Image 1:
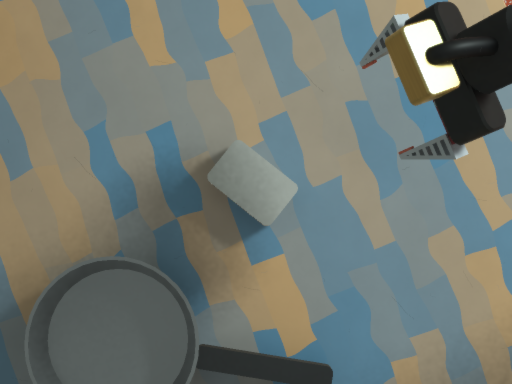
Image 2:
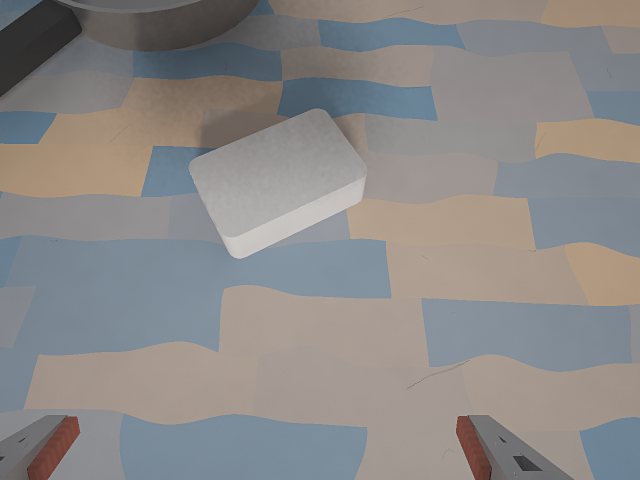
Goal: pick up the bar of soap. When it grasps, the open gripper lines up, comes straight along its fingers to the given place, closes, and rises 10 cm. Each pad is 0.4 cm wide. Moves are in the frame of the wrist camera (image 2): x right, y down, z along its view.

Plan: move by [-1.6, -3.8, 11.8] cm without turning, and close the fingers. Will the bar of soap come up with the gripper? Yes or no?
No
